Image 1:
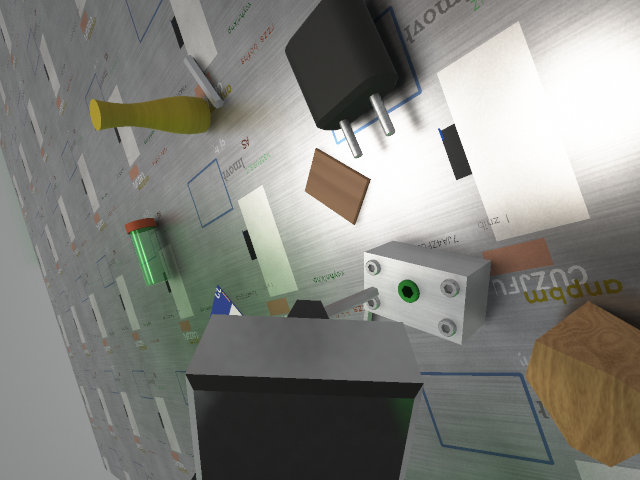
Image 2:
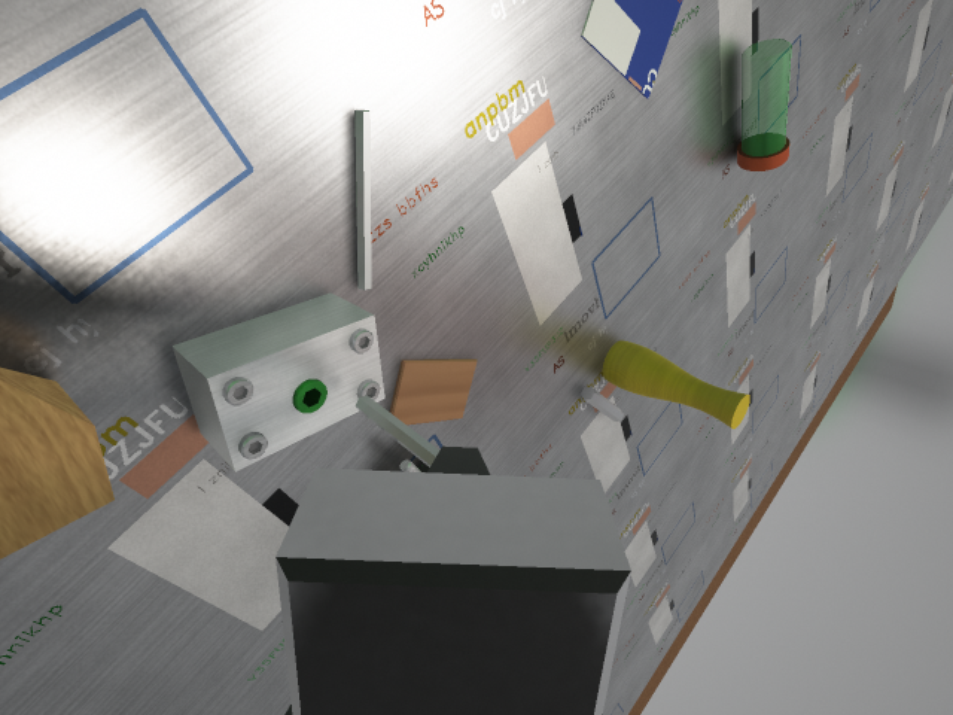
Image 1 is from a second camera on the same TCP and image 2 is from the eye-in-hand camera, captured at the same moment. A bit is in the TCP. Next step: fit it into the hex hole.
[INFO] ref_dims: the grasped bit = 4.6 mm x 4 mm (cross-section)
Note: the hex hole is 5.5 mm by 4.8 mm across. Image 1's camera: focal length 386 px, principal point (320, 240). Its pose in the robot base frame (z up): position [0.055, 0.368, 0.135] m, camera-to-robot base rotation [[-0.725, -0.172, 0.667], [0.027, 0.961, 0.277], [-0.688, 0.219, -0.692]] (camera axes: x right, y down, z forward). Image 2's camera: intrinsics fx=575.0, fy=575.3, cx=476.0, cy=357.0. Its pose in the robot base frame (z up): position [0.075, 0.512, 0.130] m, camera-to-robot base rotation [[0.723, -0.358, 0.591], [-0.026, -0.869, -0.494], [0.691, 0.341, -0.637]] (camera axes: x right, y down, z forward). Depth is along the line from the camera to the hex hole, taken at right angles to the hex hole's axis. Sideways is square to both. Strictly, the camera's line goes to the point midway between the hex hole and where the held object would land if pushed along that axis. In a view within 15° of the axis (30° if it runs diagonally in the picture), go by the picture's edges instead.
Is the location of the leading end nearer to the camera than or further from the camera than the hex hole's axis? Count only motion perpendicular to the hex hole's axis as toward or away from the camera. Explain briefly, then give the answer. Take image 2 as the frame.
Image 2: leading end at (362, 402), hex hole at (312, 397)
Image 1: leading end at (374, 291), hex hole at (407, 291)
Let g be the gap along the axis, d the offset away from image 2's camera, and s the offset downward in image 2
s ≈ -6.4 mm
In image 2 it looks 10.6 mm out along the axis: 0.63 g + 0.78 d + 0.03 s = 10.6
In image 1 it looks -6.3 mm across the axis (down is positive): -1.0 d + 0.09 s = -6.3
Solving: g = 10.0 mm, d = 5.7 mm
=> further
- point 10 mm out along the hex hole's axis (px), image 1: (393, 300)
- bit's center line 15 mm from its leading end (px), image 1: (350, 302)
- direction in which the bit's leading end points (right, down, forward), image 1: [0.69, -0.16, 0.71]
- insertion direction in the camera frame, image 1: [0.69, -0.22, 0.69]
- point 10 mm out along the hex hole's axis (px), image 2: (332, 413)
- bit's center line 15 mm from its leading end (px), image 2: (397, 430)
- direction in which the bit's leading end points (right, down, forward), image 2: [-0.69, -0.39, 0.61]
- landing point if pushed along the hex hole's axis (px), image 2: (341, 388)
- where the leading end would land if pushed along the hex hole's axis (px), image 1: (389, 284)

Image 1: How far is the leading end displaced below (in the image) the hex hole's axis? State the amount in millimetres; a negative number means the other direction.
-6.1

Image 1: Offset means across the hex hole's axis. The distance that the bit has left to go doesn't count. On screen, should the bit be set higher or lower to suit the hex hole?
lower

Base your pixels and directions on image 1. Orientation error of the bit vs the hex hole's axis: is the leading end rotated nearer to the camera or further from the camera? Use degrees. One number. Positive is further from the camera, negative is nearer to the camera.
+2
